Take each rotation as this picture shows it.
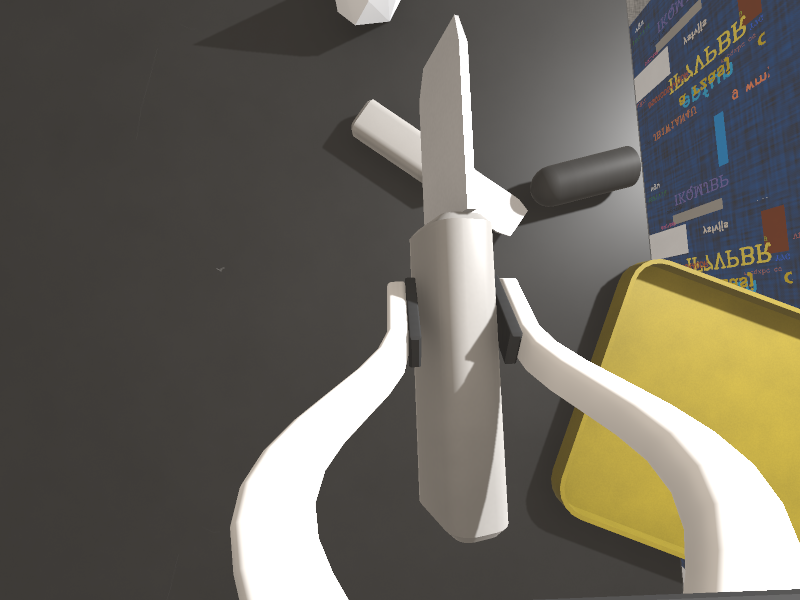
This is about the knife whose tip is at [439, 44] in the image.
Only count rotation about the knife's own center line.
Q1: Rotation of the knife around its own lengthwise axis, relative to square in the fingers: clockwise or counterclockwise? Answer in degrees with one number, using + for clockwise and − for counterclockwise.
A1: 19
